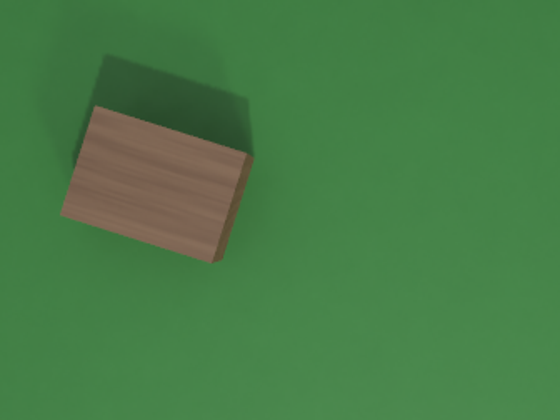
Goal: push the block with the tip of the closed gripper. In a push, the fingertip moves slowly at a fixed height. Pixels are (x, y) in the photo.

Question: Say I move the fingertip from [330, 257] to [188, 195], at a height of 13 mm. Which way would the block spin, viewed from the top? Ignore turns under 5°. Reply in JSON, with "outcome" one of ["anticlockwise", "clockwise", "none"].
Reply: {"outcome": "none"}

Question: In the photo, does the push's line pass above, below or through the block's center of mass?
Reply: Through it

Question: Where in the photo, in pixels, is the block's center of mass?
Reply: [160, 185]

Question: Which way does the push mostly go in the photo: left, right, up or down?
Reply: left
